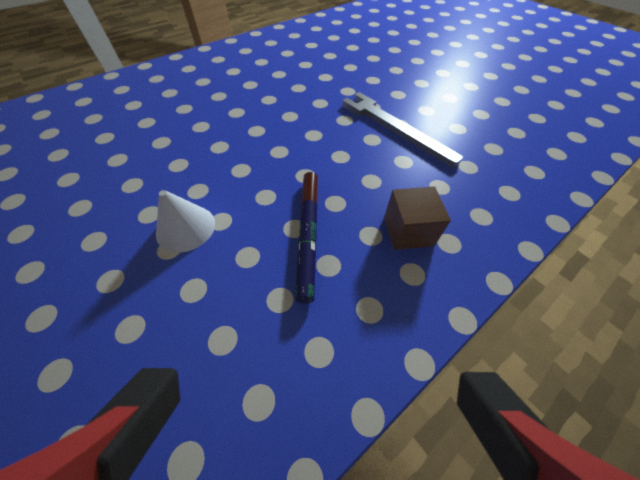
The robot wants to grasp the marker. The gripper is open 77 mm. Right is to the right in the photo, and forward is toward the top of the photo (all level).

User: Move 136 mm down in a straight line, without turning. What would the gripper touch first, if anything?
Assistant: The table
